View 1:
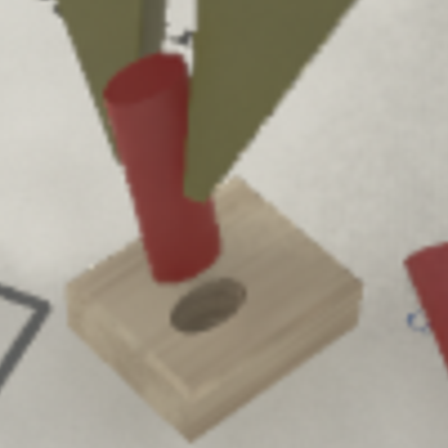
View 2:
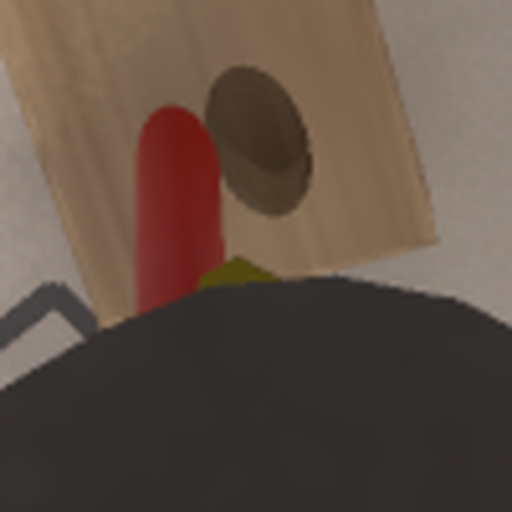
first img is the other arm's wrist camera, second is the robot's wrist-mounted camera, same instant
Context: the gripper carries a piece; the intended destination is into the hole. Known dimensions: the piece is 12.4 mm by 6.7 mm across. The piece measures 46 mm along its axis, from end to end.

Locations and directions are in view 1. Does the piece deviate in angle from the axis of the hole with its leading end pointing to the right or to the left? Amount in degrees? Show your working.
Leading end at (187,260)
30 mm back along its center line: (160,146)
If it were straight, that would be at (188,124)
The difference has a component of 27.2 px to the left
At about 7.08 px/mm, that's 27.2 / 7.08 = 3.8 mm
Its tail end leans asin(3.8 / 30) = 7° that way, so its leading end points to the right
So: right, 7°

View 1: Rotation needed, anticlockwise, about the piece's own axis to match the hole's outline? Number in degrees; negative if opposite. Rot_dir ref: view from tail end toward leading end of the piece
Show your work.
Across its leading end, its midline runs from (153,280) to (220,241)
Matched to the hole, that would run from (157,284) to (216,237)
So it's rolled about 10° clockwise
So: 10

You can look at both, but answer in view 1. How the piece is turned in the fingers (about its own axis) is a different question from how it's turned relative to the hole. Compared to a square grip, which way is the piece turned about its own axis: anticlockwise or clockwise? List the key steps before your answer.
Across its leading end, its midline runs from (153,280) to (220,241)
Square in the fingers, that would run from (166,290) to (207,231)
So it's rolled about 28° clockwise
So: clockwise

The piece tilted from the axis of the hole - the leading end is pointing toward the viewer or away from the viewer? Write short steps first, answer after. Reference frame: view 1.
Leading end at (187,260)
30 mm back along its center line: (160,146)
If it were straight, that would be at (188,124)
The difference has a component of 20.4 px toward the viewer
At about 5.15 px/mm, that's 20.4 / 5.15 = 4.0 mm
Its tail end leans asin(4.0 / 30) = 8° that way, so its leading end points away from the viewer
So: away

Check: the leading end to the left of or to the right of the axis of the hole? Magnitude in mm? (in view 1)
left, 3.4 mm

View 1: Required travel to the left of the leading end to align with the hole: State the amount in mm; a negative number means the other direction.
-3.4

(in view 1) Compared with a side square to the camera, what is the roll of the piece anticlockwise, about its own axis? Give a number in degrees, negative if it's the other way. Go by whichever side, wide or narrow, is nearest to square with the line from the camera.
20

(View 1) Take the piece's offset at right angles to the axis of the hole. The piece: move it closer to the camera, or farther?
Closer
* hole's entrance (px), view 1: (208,305)
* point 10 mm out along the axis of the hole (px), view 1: (209,264)
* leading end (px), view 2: (178,169)
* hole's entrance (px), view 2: (258,142)
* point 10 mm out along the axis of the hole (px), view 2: (256,190)
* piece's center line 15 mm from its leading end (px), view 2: (181,278)
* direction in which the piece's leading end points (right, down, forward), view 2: [-0.11, -0.40, 0.91]
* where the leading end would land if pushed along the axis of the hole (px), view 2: (181,150)
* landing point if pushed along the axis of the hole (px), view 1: (186,278)

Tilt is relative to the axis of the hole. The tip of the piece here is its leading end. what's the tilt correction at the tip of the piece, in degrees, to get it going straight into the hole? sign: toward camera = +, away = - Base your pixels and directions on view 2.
-10°

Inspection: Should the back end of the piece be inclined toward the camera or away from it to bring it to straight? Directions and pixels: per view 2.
The back end should be inclined 10° toward the camera.
